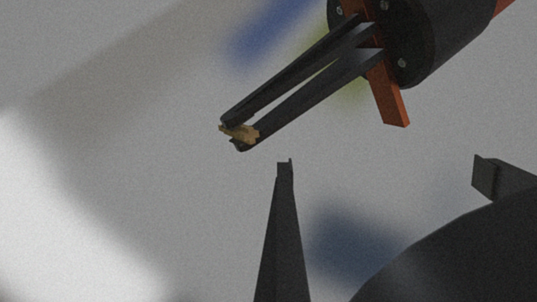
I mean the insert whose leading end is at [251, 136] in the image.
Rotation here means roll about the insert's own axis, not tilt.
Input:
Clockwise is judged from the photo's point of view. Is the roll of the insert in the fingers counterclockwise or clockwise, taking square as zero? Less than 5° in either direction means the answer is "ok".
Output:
clockwise
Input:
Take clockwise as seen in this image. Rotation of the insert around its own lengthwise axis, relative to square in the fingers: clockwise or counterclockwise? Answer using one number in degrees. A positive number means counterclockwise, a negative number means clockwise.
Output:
-20
